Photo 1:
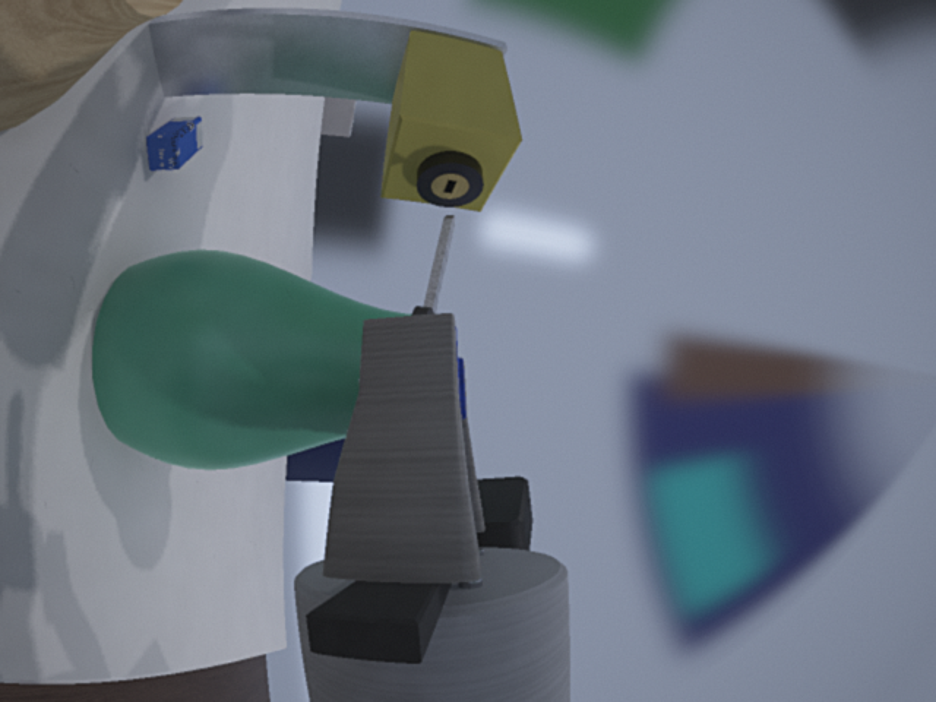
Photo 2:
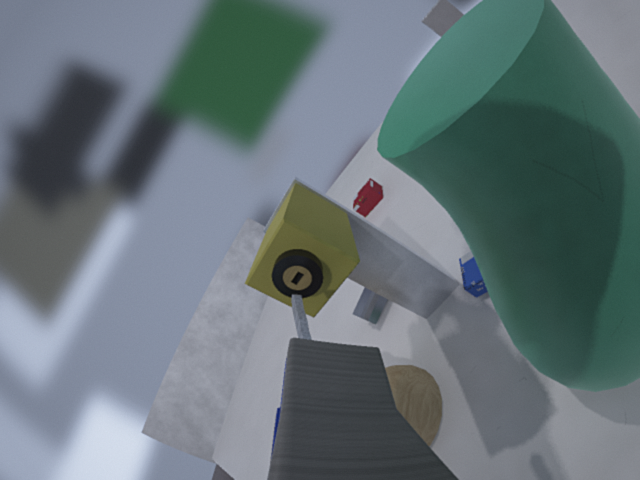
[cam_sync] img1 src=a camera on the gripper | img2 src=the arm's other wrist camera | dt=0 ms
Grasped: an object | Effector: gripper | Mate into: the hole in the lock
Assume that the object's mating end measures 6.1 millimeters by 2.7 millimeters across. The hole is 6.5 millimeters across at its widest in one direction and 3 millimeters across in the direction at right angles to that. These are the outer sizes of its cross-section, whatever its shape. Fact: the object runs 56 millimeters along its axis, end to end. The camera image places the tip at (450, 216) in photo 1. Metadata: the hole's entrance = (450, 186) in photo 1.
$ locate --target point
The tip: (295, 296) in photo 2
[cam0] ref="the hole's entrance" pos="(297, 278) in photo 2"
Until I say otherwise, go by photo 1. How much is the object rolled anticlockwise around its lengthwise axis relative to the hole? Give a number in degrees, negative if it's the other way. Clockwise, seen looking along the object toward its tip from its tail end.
21
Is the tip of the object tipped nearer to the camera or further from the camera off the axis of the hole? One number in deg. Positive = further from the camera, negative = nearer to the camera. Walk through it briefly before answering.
If it were straight, the object would be seen about 52° from end-on
It's seen about 54° from end-on
Its tail end leans 54 - 52 = 2° further from the camera, so its tip points nearer to the camera
Answer: -2
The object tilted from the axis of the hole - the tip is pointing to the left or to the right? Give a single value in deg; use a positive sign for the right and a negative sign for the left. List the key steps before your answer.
Tip at (450, 216)
30 mm back along its center line: (431, 303)
If it were straight, that would be at (453, 303)
The difference has a component of 22.4 px to the left
At about 3.64 px/mm, that's 22.4 / 3.64 = 6.2 mm
Its tail end leans asin(6.2 / 30) = 12° that way, so its tip points to the right
Answer: 12
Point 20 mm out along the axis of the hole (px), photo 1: (451, 235)
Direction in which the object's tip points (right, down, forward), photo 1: [0.16, -0.94, 0.29]
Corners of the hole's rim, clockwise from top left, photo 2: (298, 271), (304, 274), (296, 285), (290, 281)
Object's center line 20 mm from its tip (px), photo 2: (304, 333)
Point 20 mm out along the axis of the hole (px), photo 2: (293, 308)
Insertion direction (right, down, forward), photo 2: [-0.01, -0.43, 0.90]
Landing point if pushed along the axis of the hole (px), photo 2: (297, 278)
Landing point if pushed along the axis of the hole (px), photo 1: (449, 186)
